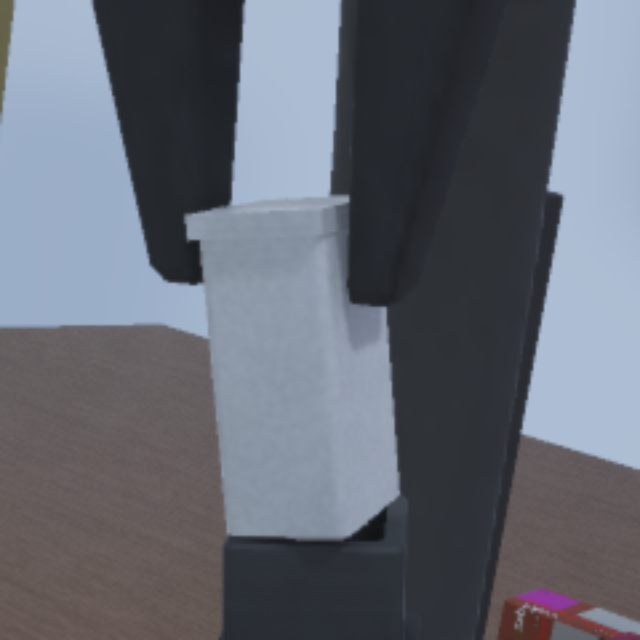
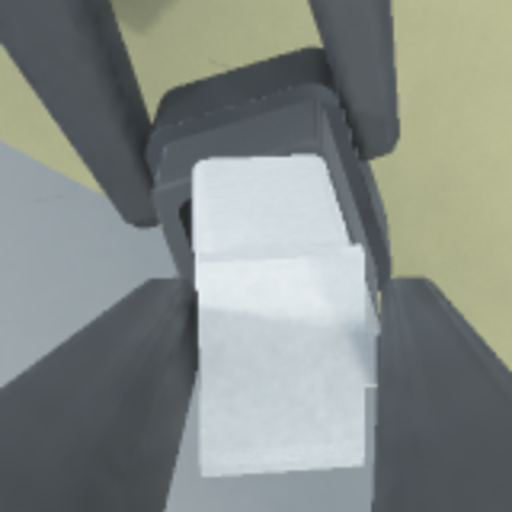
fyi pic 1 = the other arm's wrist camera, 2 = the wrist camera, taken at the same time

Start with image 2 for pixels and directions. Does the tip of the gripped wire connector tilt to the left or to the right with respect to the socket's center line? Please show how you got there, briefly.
Tip at (260, 237)
20 mm back along its center line: (276, 330)
If it were straight, that would be at (251, 339)
The difference has a component of 24.0 px to the right
At about 13.8 px/mm, that's 24.0 / 13.8 = 1.7 mm
Its tail end leans asin(1.7 / 20) = 5° that way, so its tip points to the left
Final answer: left

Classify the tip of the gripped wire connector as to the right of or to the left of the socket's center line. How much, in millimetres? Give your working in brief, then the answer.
Tip at (260, 237), socket at (267, 261)
Gap along the axis ≈ 0.8 mm
Pushed straight in, it lands at (260, 234)
Its miss has a component of 8.7 px to the left
Scale that way ≈ 11.95 px/mm
Offset = 8.7 / 11.95 = 0.7 mm
Final answer: left, 0.7 mm

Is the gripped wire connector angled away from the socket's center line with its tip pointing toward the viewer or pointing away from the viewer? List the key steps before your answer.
If it were straight, the gripped wire connector would be seen about 22° from end-on
It's seen about 20° from end-on
Its tail end leans 22 - 20 = 2° toward the viewer, so its tip points away from the viewer
Final answer: away

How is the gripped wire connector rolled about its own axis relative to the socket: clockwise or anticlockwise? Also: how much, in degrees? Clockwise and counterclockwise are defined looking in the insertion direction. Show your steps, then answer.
Across its tip, its midline runs from (194, 240) to (325, 234)
Matched to the socket, that would run from (197, 259) to (322, 216)
So it's rolled about 17° clockwise
Final answer: clockwise, 17°

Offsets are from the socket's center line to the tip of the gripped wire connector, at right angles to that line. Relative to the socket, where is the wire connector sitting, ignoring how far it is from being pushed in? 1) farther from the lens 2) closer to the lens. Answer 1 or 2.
2

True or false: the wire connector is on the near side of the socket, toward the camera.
True
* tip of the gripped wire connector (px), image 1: (316, 516)
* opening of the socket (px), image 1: (321, 517)
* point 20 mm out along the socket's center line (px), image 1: (324, 288)
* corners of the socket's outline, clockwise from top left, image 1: (264, 494), (388, 497), (384, 542), (245, 538)
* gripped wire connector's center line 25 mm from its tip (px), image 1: (292, 223)
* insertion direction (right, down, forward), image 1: [-0.03, 0.98, 0.17]
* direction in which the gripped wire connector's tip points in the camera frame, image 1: [0.06, 0.98, 0.18]
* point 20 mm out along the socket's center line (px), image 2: (259, 365)
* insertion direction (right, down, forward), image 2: [-0.10, -0.21, 0.97]
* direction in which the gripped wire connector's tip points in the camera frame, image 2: [-0.19, -0.18, 0.97]
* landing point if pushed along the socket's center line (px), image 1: (316, 524)

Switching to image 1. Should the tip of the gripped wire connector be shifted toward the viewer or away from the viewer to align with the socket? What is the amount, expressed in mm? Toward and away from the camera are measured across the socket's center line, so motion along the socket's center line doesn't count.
away, 2.5 mm

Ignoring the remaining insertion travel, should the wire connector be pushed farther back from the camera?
Yes.

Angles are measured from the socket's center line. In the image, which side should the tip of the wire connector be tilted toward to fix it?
Left
